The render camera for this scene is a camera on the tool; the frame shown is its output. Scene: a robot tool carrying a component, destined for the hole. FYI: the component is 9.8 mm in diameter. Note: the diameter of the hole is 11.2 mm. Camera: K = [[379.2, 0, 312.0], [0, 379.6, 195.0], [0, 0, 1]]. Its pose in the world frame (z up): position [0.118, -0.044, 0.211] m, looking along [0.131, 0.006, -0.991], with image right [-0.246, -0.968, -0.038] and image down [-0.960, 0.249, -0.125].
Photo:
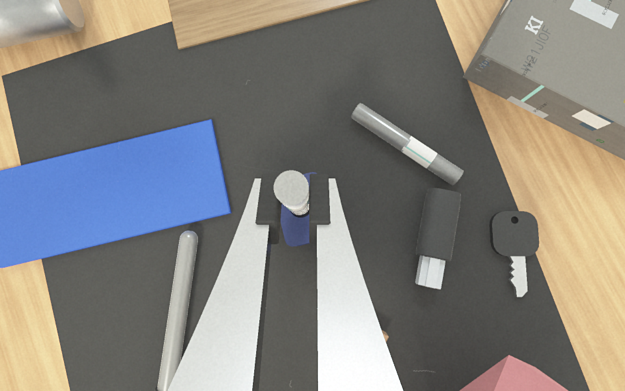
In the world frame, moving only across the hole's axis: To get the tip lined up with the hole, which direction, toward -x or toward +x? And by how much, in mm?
0.0 mm

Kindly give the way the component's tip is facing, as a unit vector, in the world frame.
[0.04, 0.03, -1.00]

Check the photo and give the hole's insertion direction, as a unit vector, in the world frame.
[0.00, 0.00, -1.00]

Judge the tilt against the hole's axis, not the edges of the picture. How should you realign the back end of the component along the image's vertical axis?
Tilt it up

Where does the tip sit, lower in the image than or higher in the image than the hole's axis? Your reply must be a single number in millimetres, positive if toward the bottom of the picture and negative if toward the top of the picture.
0.0

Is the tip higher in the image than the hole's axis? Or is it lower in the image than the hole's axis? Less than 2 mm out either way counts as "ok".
ok

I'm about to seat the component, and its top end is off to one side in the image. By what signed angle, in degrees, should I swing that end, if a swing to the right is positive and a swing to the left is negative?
-2.2°

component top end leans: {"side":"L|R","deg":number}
{"side":"R","deg":2.2}

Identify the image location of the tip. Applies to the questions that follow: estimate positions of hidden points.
(299, 204)

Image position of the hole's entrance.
(300, 206)

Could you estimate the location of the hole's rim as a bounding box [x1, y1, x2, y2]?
[289, 194, 312, 217]

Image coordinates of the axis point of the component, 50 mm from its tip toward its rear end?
(294, 193)

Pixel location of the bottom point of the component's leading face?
(299, 214)

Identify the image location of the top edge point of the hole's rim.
(300, 194)

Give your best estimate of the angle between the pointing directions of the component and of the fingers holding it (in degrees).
52.4 degrees

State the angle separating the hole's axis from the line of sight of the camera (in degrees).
6.9 degrees

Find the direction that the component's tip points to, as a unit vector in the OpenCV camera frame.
[0.00, 0.09, 1.00]

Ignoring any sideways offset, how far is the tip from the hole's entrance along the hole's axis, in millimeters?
Hard to tell from nearly end-on: about 0 to 14 mm. A side view would settle it.

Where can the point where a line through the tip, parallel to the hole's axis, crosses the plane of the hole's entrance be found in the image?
(300, 205)

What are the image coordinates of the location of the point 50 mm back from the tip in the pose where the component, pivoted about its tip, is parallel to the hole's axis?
(288, 188)

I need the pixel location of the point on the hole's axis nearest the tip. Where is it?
(299, 204)

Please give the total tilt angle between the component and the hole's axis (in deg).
2.9 degrees
